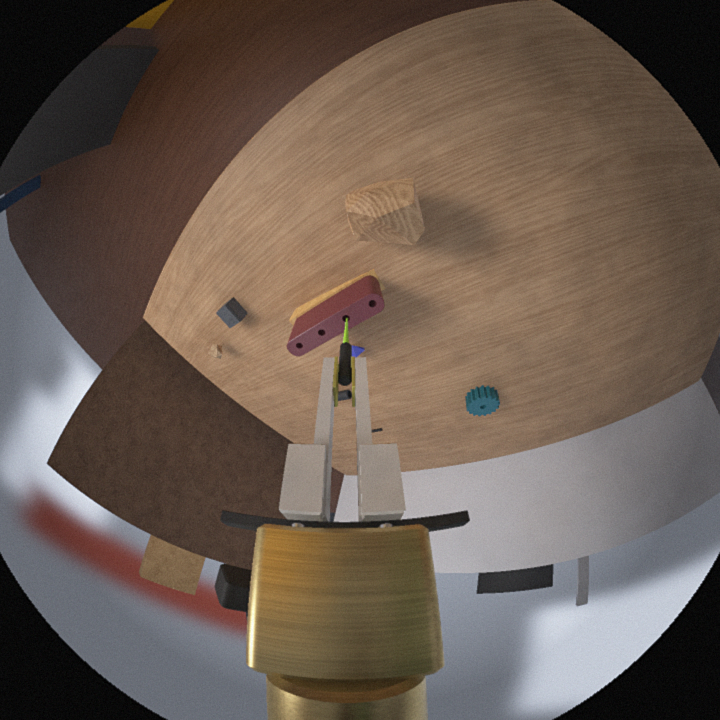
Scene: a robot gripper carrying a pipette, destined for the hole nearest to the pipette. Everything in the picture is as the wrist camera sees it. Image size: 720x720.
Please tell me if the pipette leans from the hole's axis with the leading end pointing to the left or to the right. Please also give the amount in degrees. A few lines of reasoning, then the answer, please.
Leading end at x=346, y=318
50 mm back along its center line: x=345, y=347
If it were straight, that would be at x=346, y=349
The difference has a component of 0.3 px to the left
At about 1.26 px/mm, that's 0.3 / 1.26 = 0.2 mm
Its rear end leans asin(0.2 / 50) = 0° that way
Answer: 0°
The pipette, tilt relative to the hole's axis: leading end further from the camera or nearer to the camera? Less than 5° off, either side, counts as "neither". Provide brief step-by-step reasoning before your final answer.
If it were straight, the pipette would be seen about 29° from end-on
It's seen about 27° from end-on
Its rear end leans 29 - 27 = 2° nearer to the camera, so its leading end points further from the camera
Answer: neither
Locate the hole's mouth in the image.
x=346, y=318
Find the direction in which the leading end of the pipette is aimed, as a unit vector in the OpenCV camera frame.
[-0.03, -0.59, 0.80]
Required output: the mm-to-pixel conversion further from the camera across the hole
0.9
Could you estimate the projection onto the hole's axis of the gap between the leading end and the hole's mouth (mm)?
0.2
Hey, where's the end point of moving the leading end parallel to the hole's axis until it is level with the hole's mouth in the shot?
x=346, y=318
